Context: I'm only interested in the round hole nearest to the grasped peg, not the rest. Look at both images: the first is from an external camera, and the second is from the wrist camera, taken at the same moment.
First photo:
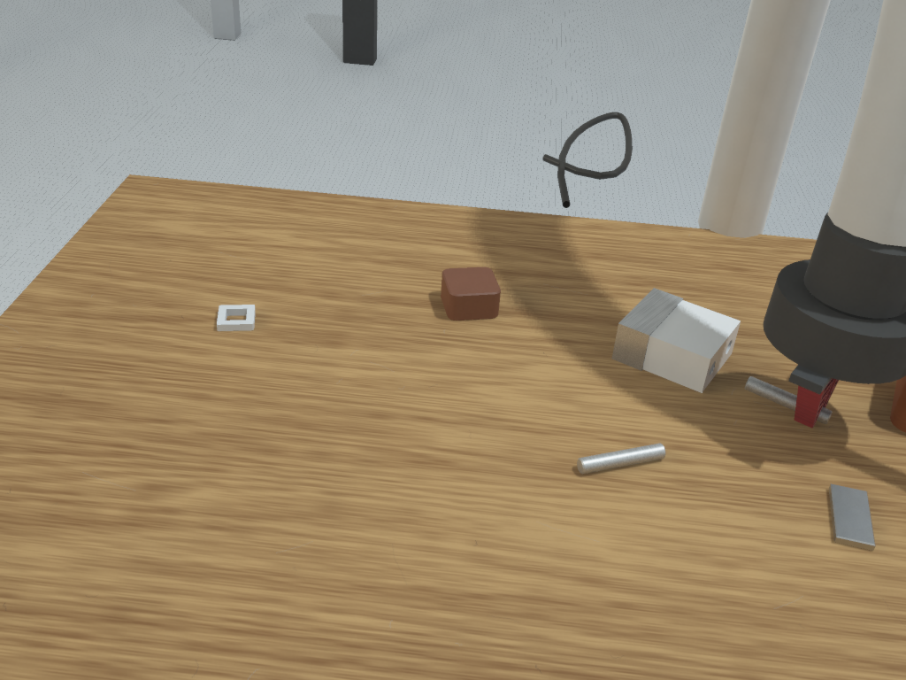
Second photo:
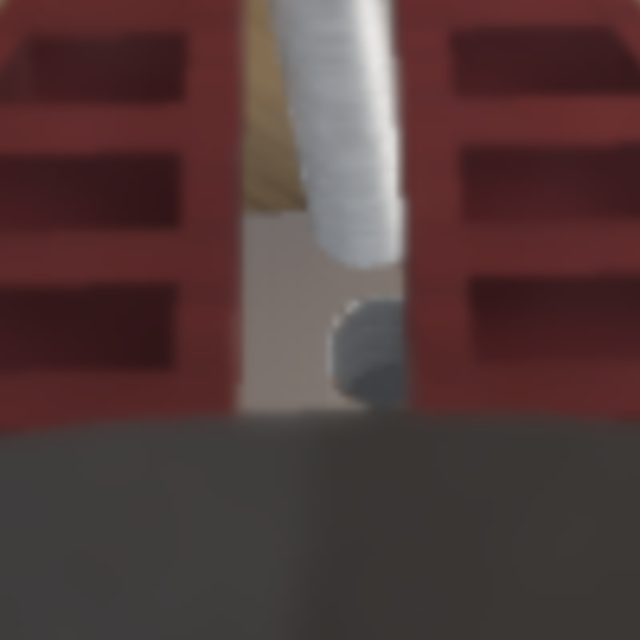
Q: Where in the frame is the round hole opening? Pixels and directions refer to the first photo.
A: (712, 368)
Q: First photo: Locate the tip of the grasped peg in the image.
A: (747, 382)
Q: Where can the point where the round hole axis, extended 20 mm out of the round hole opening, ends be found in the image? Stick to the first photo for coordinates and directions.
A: (744, 380)
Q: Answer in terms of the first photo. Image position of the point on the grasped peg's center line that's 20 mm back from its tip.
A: (779, 396)
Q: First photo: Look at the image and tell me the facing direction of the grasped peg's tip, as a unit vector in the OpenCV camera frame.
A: [-0.84, -0.40, 0.36]
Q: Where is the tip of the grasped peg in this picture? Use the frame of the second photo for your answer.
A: (368, 217)
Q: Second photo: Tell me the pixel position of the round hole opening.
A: (384, 351)
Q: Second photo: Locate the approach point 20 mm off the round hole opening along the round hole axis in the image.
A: (374, 238)
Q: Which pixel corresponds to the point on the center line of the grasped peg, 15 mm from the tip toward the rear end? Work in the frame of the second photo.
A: (350, 103)
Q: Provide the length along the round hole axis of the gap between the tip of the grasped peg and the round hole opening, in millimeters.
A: 22
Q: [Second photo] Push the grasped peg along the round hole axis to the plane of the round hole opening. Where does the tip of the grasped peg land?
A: (380, 342)
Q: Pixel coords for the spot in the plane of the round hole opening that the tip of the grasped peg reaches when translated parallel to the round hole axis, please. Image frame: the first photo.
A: (712, 368)
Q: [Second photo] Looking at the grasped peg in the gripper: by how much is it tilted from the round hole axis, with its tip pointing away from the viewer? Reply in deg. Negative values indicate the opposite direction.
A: -4
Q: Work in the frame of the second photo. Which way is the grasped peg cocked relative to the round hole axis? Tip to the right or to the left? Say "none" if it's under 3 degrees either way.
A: none
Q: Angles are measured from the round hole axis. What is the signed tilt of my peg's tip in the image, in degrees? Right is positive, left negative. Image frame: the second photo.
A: 2°
